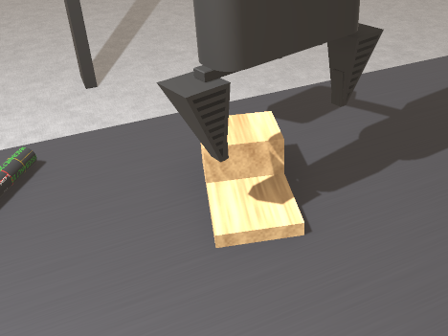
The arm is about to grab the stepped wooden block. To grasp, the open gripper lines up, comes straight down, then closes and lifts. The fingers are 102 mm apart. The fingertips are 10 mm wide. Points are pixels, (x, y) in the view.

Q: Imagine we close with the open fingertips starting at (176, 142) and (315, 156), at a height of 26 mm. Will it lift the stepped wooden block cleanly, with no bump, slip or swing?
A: Yes
